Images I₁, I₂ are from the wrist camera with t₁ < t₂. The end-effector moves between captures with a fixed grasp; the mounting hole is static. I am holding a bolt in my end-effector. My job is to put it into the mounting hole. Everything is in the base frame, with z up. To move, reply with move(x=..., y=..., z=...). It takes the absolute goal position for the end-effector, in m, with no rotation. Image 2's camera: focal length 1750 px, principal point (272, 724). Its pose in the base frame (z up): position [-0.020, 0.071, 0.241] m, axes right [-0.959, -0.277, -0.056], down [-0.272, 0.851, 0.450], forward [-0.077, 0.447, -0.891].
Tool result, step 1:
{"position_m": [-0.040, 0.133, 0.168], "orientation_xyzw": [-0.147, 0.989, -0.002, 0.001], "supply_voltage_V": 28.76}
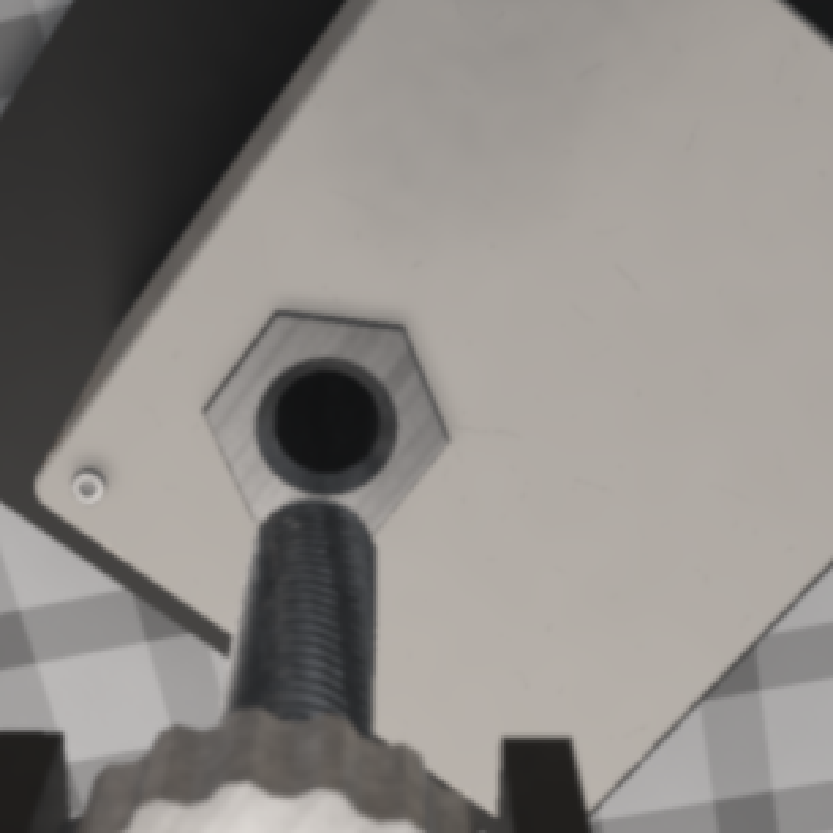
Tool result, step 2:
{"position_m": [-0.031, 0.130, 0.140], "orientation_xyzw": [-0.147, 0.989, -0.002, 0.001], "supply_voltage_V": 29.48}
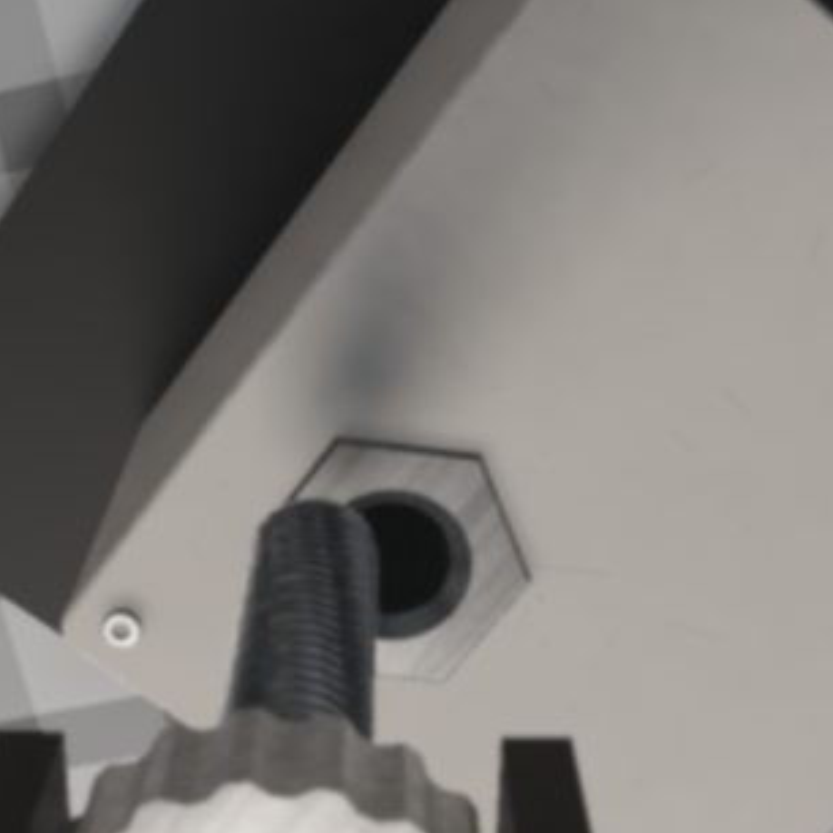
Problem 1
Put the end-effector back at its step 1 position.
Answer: move(x=-0.040, y=0.133, z=0.168)

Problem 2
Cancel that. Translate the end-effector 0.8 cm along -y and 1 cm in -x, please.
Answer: move(x=-0.041, y=0.122, z=0.140)

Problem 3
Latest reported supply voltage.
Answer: 29.48 V
